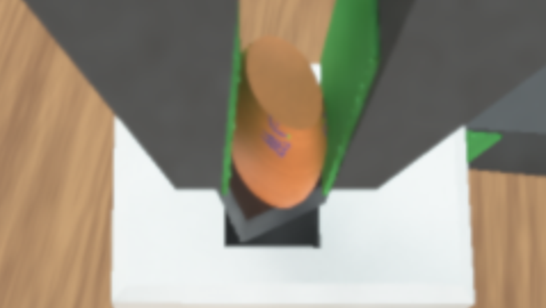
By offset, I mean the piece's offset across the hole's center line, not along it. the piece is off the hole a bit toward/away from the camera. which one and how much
toward, 0.8 mm
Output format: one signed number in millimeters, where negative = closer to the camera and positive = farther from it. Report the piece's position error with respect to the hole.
-0.8
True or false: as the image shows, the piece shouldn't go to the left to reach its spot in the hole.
True
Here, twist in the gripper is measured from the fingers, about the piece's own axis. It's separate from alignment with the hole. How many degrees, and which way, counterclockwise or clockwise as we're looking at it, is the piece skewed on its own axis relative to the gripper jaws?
26 degrees counterclockwise
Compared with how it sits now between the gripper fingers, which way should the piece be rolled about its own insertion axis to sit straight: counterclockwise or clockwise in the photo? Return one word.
clockwise
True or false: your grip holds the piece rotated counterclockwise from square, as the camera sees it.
True
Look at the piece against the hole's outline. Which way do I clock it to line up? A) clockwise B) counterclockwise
A
